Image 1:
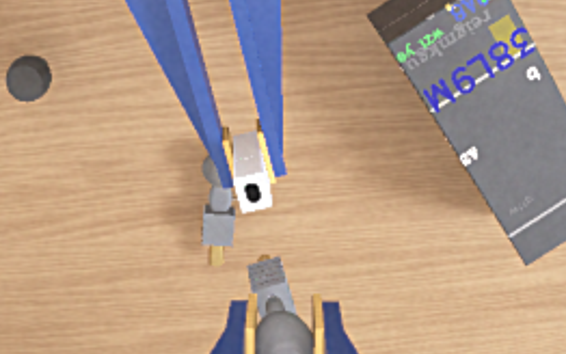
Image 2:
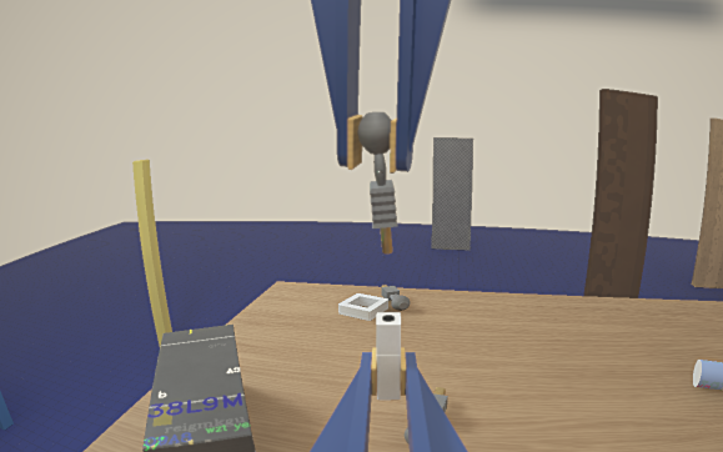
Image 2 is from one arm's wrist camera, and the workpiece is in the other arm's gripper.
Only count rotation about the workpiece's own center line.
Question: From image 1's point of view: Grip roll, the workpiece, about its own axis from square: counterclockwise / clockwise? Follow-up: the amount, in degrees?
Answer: Counterclockwise, 16 deg
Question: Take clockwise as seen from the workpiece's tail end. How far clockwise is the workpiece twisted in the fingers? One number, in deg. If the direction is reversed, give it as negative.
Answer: -16
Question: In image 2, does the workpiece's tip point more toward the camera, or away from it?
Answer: Away
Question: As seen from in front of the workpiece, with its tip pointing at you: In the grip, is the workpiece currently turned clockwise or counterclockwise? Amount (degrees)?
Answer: Clockwise, 16 deg
